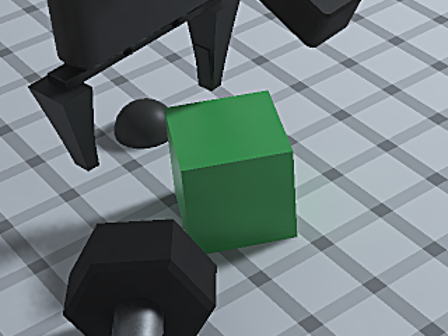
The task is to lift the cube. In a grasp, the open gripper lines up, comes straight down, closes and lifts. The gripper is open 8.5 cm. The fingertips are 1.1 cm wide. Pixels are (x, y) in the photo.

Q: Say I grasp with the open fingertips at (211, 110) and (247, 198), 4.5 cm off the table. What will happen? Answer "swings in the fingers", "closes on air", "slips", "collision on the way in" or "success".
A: success
